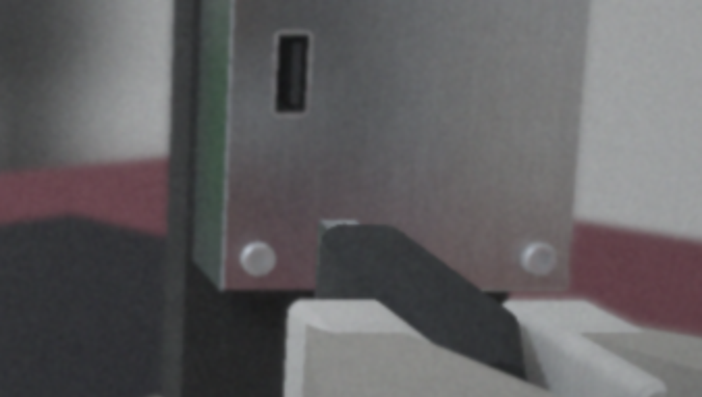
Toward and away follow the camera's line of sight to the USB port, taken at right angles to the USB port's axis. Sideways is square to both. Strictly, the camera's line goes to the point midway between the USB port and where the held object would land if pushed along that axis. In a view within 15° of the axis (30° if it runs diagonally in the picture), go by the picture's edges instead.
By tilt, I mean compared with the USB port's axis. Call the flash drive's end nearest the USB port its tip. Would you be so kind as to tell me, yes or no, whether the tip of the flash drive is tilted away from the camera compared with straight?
Yes

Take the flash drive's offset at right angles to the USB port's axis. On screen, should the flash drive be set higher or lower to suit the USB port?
higher

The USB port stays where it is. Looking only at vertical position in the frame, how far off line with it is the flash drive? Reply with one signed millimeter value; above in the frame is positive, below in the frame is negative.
-21.3 mm

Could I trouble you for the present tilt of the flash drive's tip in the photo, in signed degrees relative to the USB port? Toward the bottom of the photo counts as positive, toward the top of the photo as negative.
-2.6°
